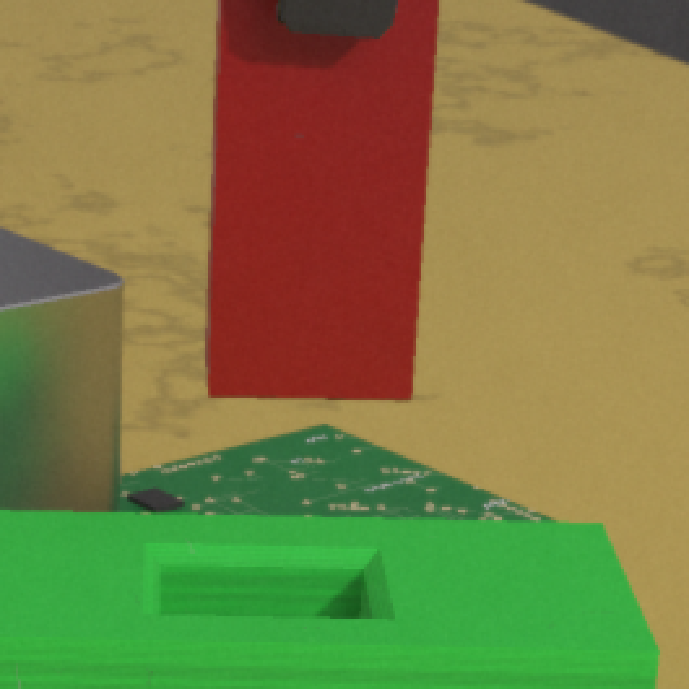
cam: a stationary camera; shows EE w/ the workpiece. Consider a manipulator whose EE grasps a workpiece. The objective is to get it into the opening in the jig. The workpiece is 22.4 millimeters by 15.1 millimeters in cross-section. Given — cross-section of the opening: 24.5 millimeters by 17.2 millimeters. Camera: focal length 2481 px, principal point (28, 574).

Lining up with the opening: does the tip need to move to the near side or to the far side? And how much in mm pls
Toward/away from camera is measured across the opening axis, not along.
Far side, 0.8 mm

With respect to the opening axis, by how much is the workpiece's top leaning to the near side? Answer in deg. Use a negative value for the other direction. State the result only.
0

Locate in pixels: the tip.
(305, 378)

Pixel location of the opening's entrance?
(265, 579)

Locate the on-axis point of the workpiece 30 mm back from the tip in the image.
(319, 113)

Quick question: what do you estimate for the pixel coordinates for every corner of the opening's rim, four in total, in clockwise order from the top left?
(160, 549), (364, 553), (376, 612), (160, 607)

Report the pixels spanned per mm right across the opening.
8.6

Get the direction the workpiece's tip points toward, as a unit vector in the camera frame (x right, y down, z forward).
[0.00, 0.92, 0.39]

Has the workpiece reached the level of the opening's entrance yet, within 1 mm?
No

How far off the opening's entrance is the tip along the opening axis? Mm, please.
25.2 mm

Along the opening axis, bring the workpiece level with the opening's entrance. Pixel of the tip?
(295, 584)
